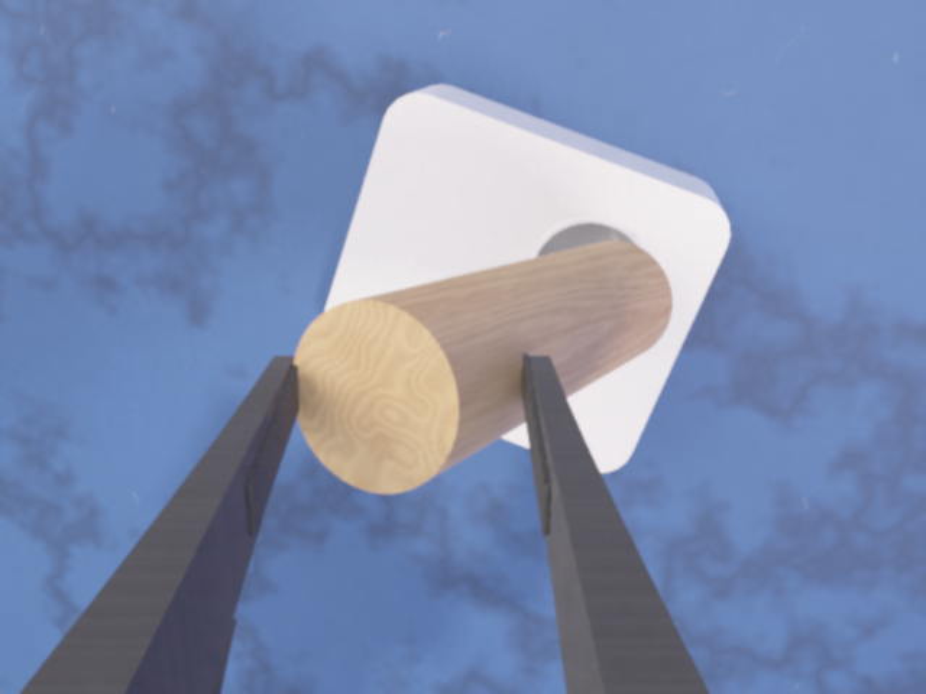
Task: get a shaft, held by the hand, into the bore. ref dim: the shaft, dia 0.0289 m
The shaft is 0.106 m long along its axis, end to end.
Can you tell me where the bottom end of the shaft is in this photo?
x=613, y=300
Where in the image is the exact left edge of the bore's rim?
x=531, y=277
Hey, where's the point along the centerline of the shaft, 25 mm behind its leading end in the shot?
x=575, y=316
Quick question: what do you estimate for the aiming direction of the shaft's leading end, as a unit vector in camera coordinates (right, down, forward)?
[0.47, -0.18, 0.87]
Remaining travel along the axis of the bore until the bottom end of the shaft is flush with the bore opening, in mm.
Unclear when looking along the axis: roughly 0 to 26 mm. A look from the side would help.
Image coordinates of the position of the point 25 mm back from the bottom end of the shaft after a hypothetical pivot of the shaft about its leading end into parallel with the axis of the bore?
x=612, y=332
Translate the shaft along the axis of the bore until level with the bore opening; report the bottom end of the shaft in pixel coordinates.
x=614, y=283
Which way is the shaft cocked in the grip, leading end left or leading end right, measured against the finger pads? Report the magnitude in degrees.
28° right
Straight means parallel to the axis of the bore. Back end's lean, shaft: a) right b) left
b
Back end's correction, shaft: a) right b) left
a
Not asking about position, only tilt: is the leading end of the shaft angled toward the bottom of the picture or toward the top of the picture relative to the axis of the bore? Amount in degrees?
7° down
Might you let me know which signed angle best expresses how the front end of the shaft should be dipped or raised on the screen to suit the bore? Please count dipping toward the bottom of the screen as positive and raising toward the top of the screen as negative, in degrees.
-7°
